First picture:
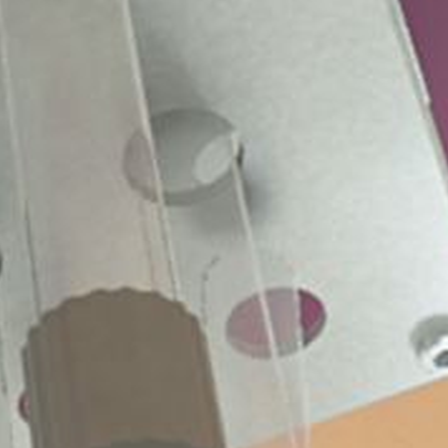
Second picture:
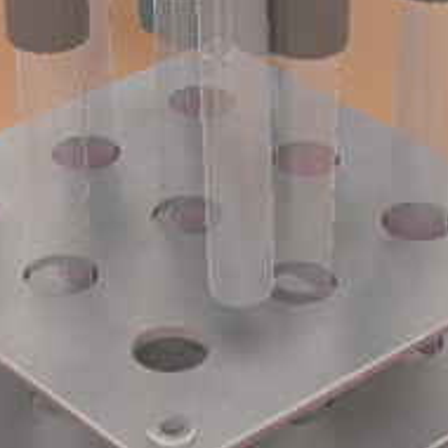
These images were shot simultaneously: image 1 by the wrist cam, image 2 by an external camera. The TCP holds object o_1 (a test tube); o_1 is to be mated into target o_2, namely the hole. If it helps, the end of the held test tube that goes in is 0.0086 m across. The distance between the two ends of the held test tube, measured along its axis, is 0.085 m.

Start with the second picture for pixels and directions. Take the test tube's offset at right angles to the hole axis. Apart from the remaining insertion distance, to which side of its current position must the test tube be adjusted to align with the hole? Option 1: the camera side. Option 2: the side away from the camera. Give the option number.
1
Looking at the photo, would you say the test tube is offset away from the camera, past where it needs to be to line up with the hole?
Yes
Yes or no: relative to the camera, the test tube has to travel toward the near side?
Yes
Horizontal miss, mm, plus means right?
9 mm
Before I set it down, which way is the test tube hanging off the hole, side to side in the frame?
Right
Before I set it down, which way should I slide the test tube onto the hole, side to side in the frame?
Left
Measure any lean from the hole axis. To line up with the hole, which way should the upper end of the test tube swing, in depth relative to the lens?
Toward the lens
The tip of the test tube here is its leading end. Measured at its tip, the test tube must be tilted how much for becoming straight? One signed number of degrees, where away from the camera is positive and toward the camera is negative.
+6°
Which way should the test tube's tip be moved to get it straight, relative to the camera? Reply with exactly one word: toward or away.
away
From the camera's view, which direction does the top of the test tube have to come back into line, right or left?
Right
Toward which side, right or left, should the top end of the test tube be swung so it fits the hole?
right
